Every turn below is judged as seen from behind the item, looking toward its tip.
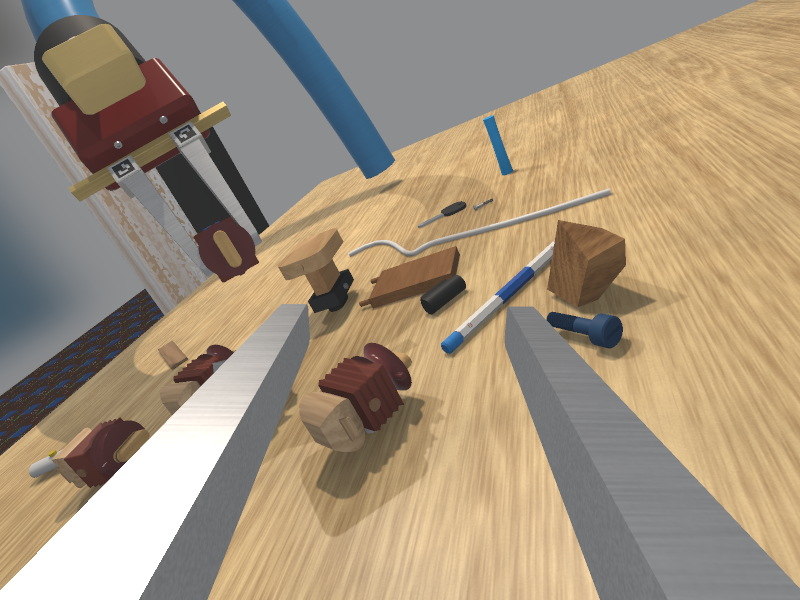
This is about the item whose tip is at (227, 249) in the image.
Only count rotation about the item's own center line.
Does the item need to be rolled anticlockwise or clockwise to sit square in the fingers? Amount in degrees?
4° clockwise
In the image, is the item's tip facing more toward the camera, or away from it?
toward
